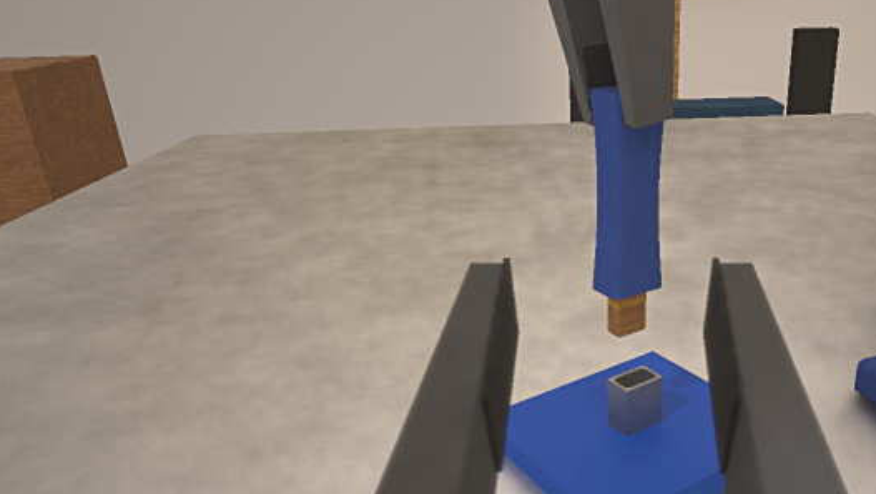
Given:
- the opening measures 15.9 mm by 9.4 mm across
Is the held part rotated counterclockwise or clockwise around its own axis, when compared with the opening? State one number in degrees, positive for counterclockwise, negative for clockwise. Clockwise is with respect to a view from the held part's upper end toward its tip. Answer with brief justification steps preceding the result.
Across its tip, its midline runs from (613, 334) to (639, 326)
Matched to the opening, that would run from (613, 334) to (639, 326)
So it's rolled about 0°
So: 0
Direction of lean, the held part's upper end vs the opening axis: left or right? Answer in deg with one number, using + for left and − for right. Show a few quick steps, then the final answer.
Tip at (626, 330)
50 mm back along its center line: (628, 205)
If it were straight, that would be at (626, 206)
The difference has a component of 1.7 px right
At about 2.75 px/mm, that's 1.7 / 2.75 = 0.6 mm
Its upper end leans asin(0.6 / 50) = 1° that way, so its tip points left
So: -1
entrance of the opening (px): (635, 378)
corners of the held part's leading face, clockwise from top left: (607, 331), (634, 323), (645, 329), (618, 338)
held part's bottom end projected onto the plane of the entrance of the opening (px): (626, 377)
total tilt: 2°
